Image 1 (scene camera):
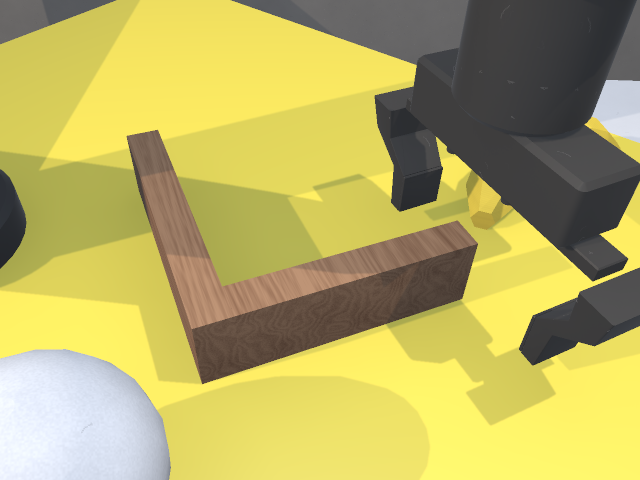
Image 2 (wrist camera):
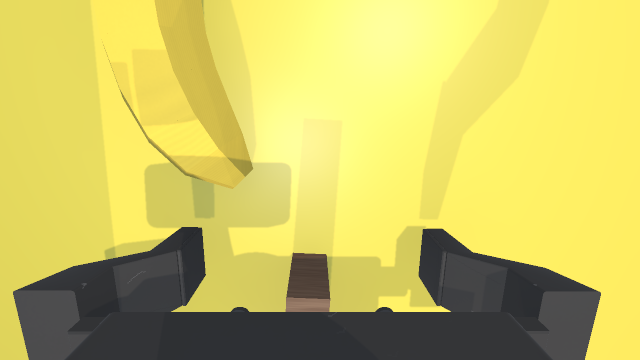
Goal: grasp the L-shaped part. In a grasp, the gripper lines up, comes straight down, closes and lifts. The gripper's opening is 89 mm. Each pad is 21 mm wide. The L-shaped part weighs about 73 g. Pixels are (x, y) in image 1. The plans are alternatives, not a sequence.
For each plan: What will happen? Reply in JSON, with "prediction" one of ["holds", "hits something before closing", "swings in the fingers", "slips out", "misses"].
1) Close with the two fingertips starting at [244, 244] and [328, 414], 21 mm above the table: {"prediction": "holds"}
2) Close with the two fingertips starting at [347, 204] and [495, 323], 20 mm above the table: {"prediction": "holds"}
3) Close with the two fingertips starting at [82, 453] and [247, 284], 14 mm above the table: {"prediction": "hits something before closing"}
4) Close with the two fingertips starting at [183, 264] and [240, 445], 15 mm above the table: {"prediction": "hits something before closing"}
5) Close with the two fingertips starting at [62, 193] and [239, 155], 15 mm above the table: {"prediction": "holds"}
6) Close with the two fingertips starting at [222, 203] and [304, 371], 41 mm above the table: {"prediction": "misses"}
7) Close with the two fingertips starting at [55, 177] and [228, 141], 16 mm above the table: {"prediction": "holds"}
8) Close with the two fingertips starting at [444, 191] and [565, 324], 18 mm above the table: {"prediction": "misses"}
